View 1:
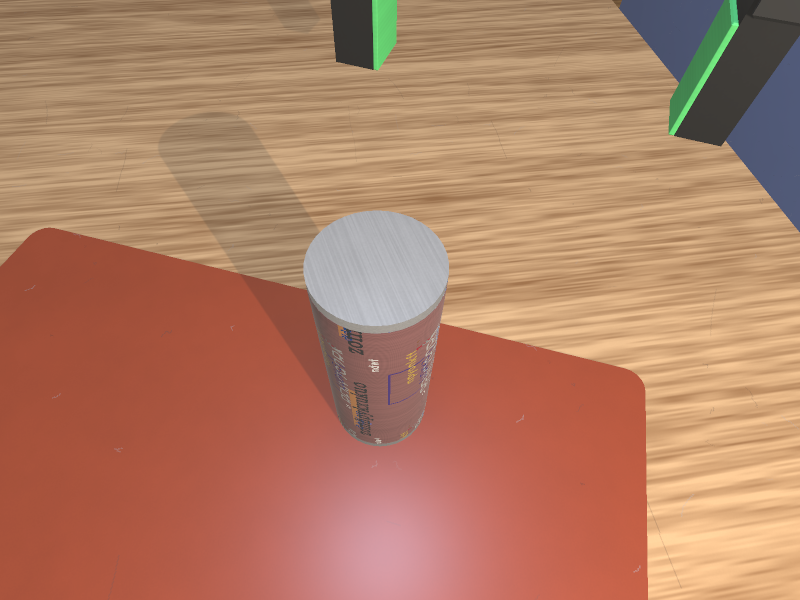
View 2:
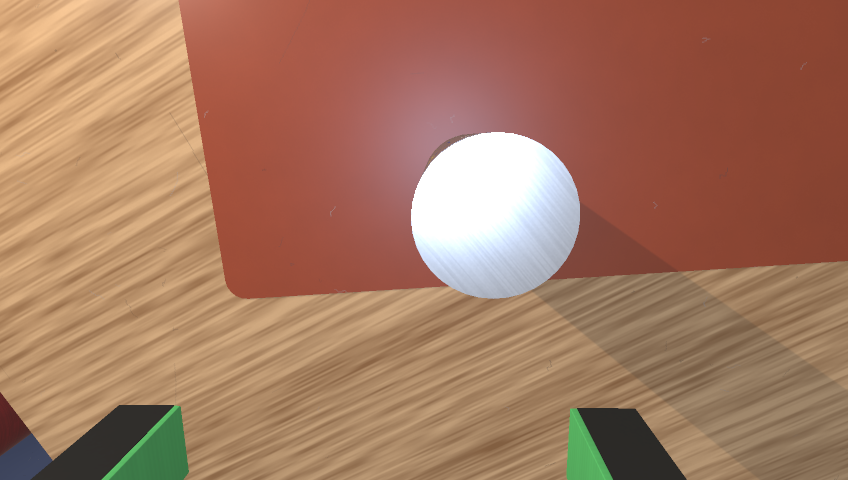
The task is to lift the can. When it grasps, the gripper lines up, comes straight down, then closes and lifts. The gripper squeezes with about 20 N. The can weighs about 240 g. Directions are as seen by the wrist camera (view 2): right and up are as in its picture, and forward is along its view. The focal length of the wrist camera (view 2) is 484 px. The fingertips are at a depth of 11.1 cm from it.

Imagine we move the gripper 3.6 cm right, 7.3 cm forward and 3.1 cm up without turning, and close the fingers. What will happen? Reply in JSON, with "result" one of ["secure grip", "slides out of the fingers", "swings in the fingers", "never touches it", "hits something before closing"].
{"result": "slides out of the fingers"}

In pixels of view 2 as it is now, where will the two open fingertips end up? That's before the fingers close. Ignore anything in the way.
(373, 280) and (605, 280)

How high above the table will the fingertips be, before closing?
10.7 cm

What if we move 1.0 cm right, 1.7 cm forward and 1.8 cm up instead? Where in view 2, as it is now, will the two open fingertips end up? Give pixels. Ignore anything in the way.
(253, 346) and (584, 347)

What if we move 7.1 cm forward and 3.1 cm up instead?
(278, 280) and (511, 279)

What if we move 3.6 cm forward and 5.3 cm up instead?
(243, 216) and (531, 215)

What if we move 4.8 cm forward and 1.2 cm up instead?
(257, 343) and (523, 344)

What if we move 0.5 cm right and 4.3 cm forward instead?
(268, 383) and (544, 385)
